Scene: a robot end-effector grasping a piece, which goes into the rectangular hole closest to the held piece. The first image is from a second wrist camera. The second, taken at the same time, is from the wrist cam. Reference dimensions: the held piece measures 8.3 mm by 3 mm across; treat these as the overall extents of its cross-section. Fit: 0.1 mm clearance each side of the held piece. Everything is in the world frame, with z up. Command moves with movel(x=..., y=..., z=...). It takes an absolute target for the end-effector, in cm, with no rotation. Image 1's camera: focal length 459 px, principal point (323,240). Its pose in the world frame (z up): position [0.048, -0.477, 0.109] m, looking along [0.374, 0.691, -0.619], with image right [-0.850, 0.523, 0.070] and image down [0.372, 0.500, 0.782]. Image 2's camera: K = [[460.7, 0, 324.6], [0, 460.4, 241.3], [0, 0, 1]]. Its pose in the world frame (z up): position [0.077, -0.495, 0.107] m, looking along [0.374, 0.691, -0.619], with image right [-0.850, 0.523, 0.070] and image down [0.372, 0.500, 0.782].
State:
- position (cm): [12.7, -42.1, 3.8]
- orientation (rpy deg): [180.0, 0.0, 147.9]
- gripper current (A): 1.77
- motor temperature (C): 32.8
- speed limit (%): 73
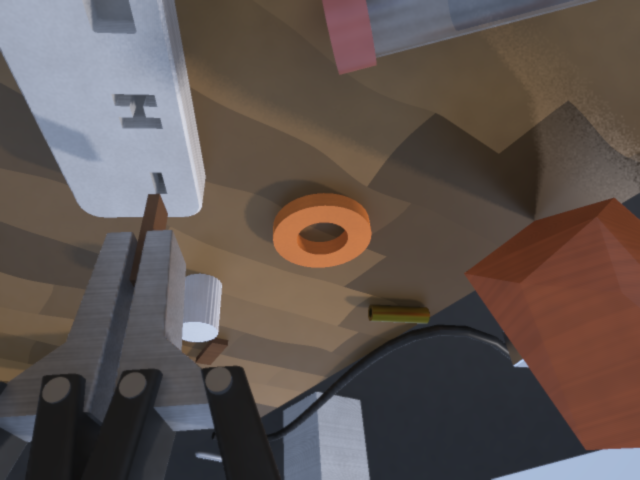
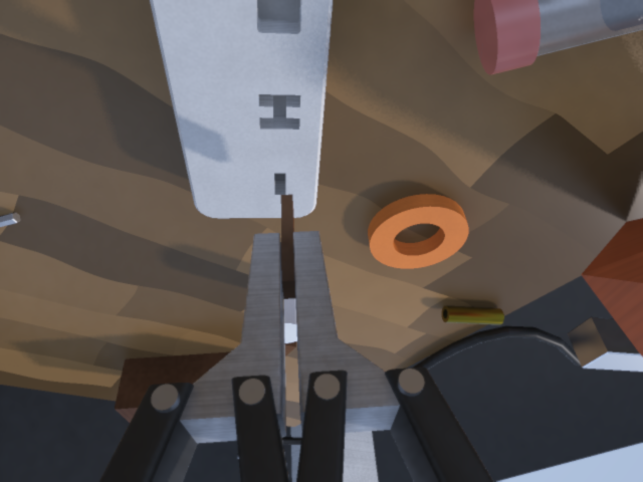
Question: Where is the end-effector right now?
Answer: [12.7, -42.1, 3.8]

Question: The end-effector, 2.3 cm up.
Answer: movel(x=12.7, y=-42.1, z=6.1)
